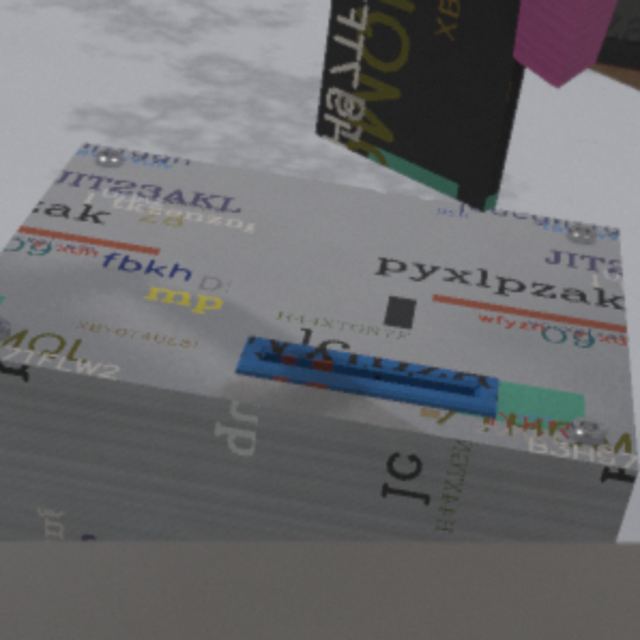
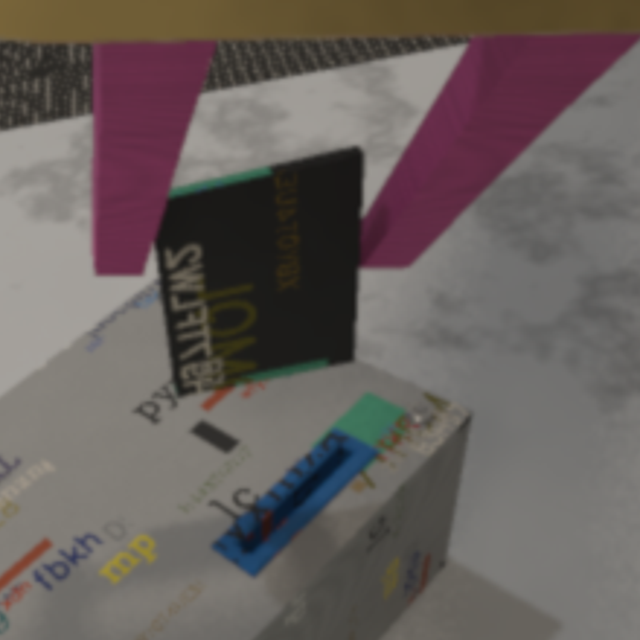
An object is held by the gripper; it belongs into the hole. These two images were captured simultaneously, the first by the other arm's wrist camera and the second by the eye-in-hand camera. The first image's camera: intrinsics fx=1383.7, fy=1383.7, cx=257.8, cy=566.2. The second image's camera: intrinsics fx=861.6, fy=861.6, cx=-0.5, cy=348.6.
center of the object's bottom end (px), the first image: (401, 170)
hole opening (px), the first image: (369, 371)
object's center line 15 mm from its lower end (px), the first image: (425, 27)
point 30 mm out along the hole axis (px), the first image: (412, 112)
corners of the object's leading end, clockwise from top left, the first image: (314, 135), (327, 131), (495, 208), (483, 213)
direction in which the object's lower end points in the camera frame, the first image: [-0.09, 0.78, 0.62]
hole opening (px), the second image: (297, 495)
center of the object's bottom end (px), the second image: (262, 376)
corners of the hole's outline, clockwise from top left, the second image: (237, 542), (339, 443), (353, 450), (250, 551)
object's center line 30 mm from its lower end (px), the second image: (254, 188)
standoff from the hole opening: 21.8 mm
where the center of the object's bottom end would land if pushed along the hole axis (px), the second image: (267, 478)
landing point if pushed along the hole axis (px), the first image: (372, 349)
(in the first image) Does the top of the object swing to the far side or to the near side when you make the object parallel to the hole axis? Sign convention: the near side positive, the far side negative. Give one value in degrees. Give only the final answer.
0
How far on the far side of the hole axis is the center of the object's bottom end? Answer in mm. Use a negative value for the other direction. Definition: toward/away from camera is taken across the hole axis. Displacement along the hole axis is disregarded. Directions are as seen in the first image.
5.2
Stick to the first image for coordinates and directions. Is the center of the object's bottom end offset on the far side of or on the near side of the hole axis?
far side
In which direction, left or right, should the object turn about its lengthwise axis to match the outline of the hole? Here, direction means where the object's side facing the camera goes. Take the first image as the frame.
right
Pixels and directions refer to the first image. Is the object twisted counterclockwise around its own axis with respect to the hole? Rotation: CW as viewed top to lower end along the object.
no
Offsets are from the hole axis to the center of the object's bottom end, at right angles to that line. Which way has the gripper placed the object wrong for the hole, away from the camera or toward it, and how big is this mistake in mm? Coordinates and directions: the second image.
Away from the camera, 3.0 mm.
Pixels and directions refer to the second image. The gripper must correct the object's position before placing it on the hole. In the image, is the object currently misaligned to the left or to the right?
To the left
